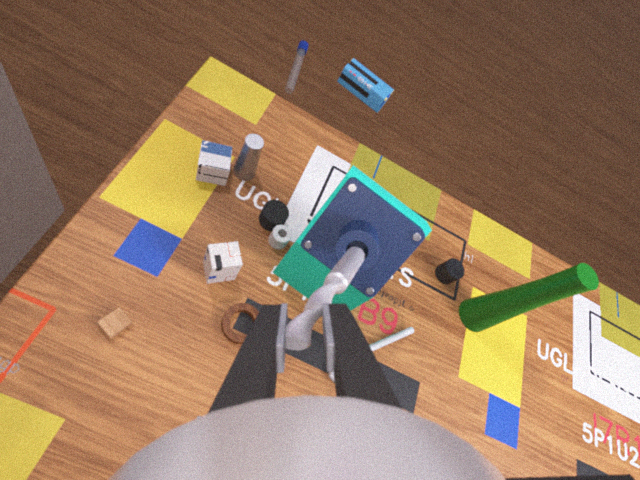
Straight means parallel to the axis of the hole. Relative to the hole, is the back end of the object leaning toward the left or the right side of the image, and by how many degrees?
Toward the left side, 9.4 degrees

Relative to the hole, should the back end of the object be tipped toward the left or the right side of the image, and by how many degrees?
Toward the right side, 9.4 degrees

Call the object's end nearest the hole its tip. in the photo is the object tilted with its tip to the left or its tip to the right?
right

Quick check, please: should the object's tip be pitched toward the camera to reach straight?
No
